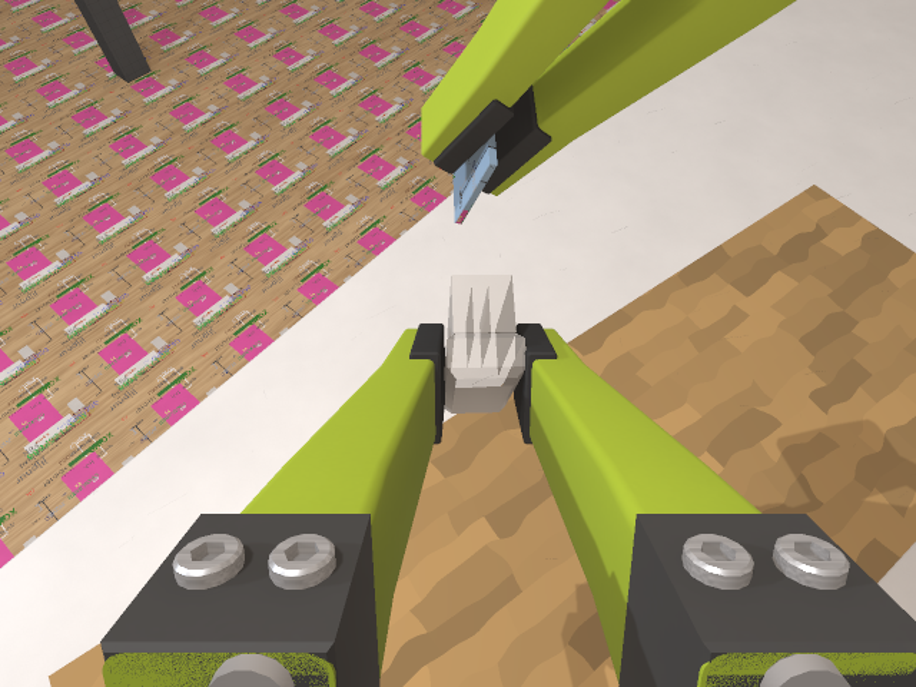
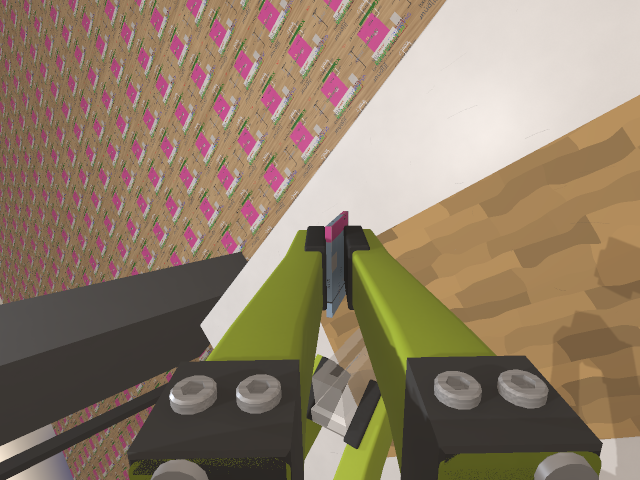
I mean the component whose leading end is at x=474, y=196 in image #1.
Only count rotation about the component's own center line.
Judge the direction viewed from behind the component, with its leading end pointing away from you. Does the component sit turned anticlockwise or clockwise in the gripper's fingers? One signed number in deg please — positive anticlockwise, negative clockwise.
-17
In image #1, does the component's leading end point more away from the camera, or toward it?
toward
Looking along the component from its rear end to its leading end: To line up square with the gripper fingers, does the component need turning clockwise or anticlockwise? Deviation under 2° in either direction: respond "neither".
anticlockwise
